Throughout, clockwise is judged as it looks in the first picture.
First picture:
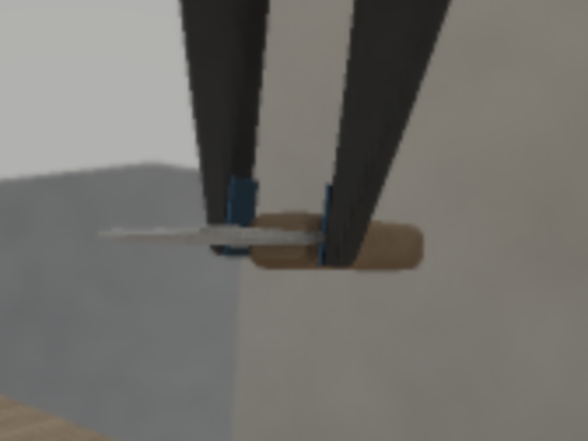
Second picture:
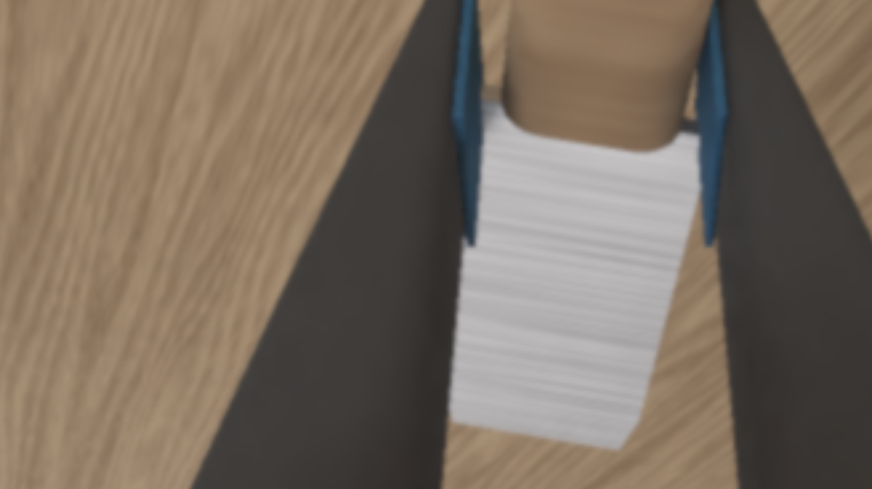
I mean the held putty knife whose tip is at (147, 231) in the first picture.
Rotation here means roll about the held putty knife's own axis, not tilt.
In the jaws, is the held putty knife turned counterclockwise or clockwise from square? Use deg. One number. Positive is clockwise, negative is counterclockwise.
-7

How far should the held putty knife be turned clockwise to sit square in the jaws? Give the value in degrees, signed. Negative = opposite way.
7
